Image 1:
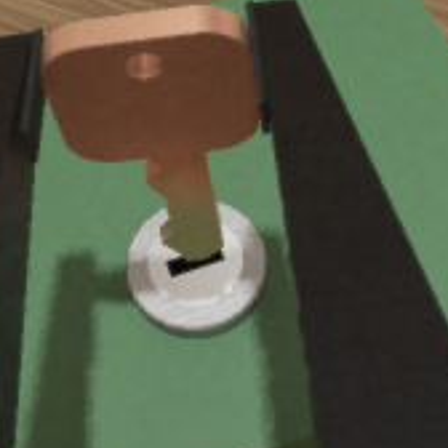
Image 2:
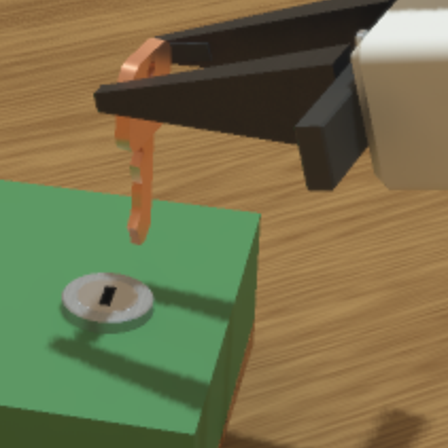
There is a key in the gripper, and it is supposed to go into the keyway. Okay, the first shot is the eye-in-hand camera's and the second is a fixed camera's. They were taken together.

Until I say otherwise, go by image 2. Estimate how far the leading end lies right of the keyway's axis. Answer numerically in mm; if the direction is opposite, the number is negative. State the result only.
6.5
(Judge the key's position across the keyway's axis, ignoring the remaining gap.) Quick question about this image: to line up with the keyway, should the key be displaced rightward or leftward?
It should be displaced leftward.
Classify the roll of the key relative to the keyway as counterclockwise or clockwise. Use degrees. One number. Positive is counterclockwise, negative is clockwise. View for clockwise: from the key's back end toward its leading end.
-13
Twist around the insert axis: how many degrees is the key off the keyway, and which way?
13°, clockwise
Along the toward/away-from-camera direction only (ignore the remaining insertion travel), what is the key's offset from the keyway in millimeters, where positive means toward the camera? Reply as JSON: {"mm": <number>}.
{"mm": 1.3}
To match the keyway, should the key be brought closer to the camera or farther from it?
Farther
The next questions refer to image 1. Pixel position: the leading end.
[195, 251]
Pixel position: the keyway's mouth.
[195, 260]
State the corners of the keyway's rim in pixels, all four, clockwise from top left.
[165, 261], [219, 243], [225, 259], [170, 278]
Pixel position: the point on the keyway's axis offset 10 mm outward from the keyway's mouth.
[186, 228]
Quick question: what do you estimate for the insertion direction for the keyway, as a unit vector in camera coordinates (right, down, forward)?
[0.16, 0.63, 0.76]
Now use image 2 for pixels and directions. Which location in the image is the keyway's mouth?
[107, 296]
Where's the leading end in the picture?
[138, 241]
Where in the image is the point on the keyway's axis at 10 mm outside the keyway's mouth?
[108, 258]
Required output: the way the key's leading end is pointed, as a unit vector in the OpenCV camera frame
[-0.01, 0.91, 0.41]
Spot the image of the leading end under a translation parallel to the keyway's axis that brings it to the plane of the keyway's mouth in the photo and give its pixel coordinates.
[136, 300]
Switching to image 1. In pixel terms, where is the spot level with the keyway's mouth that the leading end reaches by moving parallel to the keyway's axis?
[208, 300]
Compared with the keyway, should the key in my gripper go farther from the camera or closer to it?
It should go farther from the camera.
